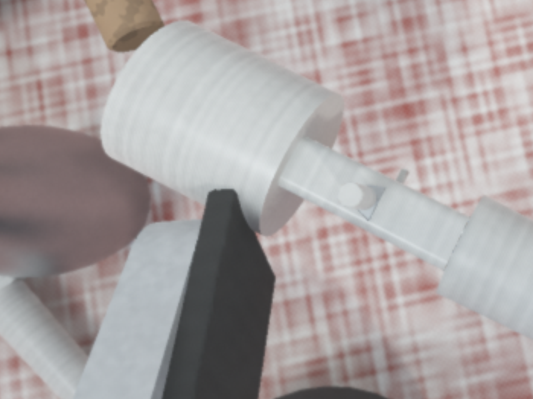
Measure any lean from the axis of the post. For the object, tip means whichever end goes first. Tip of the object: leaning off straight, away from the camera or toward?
Away
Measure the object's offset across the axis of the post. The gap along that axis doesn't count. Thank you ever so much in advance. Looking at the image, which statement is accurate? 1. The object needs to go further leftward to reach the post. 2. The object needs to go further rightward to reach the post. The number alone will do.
2
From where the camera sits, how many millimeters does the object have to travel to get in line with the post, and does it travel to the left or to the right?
0.7 mm, to the right
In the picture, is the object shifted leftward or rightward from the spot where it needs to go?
It's shifted leftward.
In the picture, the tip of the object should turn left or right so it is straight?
right
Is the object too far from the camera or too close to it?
Too far from the camera, by 0.9 mm.
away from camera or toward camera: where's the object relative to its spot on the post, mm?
away from camera, 0.9 mm
